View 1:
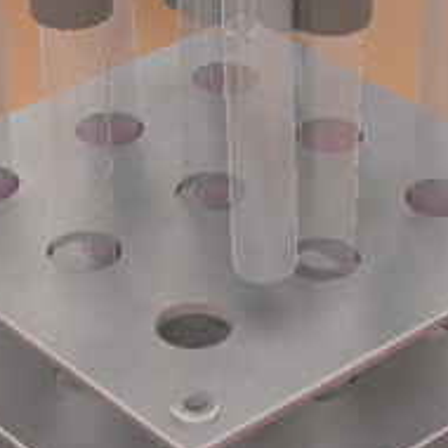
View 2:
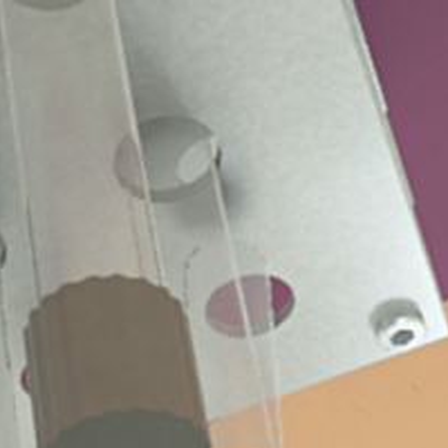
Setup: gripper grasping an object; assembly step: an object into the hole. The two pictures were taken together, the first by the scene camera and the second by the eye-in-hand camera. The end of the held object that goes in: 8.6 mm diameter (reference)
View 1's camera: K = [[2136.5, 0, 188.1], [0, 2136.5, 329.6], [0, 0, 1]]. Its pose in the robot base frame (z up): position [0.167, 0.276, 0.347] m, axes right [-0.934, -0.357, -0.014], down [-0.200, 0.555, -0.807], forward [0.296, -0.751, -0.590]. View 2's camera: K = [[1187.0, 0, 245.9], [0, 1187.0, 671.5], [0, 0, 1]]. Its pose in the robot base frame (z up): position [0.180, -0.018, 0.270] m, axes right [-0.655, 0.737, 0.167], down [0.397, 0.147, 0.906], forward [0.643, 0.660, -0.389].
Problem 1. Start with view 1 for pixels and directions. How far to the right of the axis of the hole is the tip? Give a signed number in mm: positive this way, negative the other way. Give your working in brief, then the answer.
Tip at x=265, y=269, hole at x=194, y=325
Gap along the axis ≈ 4.0 mm
Pushed straight in, it lands at x=265, y=293
Its miss has a component of 71.4 px to the right
Scale that way ≈ 7.52 px/mm
Offset = 71.4 / 7.52 = 9.5 mm
=> 9.5
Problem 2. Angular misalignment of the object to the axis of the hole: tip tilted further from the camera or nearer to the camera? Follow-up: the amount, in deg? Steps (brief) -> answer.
If it were straight, the object would be seen about 55° from end-on
It's seen about 62° from end-on
Its back end leans 62 - 55 = 7° further from the camera, so its tip points nearer to the camera
=> nearer, 7°
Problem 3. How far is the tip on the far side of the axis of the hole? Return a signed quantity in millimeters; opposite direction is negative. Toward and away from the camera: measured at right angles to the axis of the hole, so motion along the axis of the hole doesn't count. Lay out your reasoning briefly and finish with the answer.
View 1: tip at x=265, y=269, hole at x=194, y=325
View 2: tip at x=225, y=265, hole at x=249, y=307
Let g be the gap along the axis, d the offset away from view 1's camera, and s the offset to the right in view 1
s ≈ 9.5 mm
In view 1 it looks 7.4 mm out along the axis: 0.81 g + 0.59 d - 0.01 s = 7.4
In view 2 it looks -4.4 mm out along the axis: 0.77 g - 0.32 d - 0.55 s = -4.4
Solving: g = 4.0 mm, d = 7.2 mm
=> 7.2
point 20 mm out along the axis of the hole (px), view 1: x=192, y=197
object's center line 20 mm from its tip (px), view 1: x=260, y=132
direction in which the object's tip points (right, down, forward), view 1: [0.05, 0.86, 0.50]
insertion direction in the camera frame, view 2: [-0.17, -0.91, 0.39]
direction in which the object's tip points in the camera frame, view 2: [-0.06, -0.92, 0.40]
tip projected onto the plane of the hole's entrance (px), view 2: x=219, y=235
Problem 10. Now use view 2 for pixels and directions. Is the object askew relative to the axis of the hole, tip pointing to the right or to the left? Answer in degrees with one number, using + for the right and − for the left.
6
